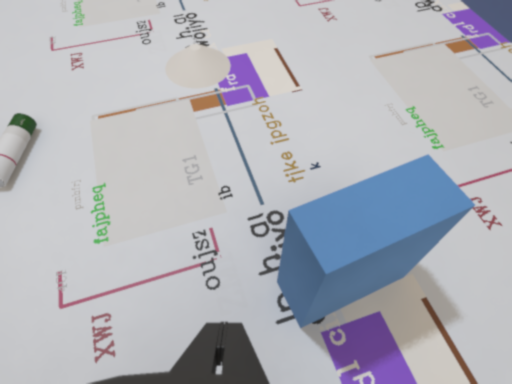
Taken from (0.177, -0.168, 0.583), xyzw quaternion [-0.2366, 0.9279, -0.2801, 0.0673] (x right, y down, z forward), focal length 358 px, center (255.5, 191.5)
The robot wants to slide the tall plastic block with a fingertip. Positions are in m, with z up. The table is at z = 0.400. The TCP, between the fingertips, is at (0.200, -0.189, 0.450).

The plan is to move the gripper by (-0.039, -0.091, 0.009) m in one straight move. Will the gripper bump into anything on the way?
Yes.

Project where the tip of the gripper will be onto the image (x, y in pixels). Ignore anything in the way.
(409, 175)

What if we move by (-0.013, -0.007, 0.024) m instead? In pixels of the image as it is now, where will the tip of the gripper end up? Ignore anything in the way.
(267, 310)

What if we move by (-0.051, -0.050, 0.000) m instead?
(404, 277)

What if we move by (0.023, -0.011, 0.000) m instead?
(188, 274)

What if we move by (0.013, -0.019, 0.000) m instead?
(220, 267)

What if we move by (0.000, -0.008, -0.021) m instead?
(237, 323)

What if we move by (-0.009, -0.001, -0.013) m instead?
(247, 348)
